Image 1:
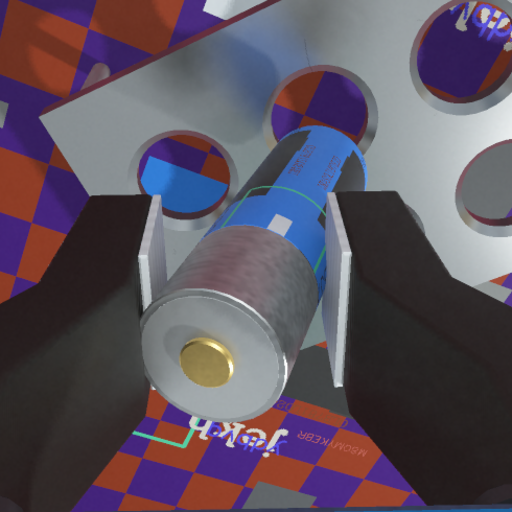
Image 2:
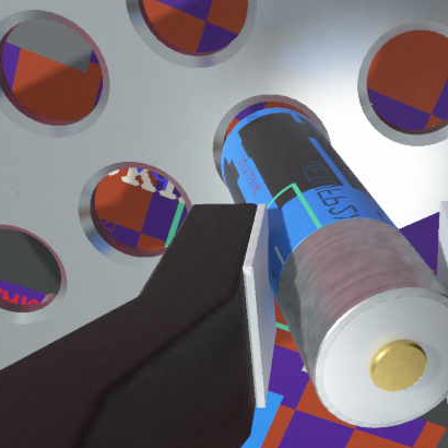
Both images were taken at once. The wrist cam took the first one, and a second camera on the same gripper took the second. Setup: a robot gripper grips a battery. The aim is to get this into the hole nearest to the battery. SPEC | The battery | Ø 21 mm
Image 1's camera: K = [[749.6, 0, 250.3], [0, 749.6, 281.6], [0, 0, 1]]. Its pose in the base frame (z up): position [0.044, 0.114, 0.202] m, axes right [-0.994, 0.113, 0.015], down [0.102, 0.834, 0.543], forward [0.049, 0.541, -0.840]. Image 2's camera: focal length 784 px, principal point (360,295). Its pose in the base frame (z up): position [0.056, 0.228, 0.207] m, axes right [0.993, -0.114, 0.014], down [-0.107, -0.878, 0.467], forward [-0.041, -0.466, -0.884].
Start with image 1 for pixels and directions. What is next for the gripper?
Swing the battery's back end 15° right and 8° away from the camera, pivoting on its tip. Shift the battery 3.1 mm right and 3.8 mm towards the camera. Then guide it straight in.
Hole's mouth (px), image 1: (320,122)
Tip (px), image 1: (317,174)
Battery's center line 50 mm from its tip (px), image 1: (250,287)
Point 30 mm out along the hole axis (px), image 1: (334,179)
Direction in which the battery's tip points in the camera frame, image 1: [0.28, -0.47, 0.84]
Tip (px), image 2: (274,159)
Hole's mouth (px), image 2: (272,154)
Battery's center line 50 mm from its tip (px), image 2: (349,283)
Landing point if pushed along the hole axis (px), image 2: (281,133)
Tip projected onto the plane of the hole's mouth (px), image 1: (310,141)
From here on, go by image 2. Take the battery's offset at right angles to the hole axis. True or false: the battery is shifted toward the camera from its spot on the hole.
True
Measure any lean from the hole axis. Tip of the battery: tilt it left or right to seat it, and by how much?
Right by 17°
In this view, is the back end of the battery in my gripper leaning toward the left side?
No
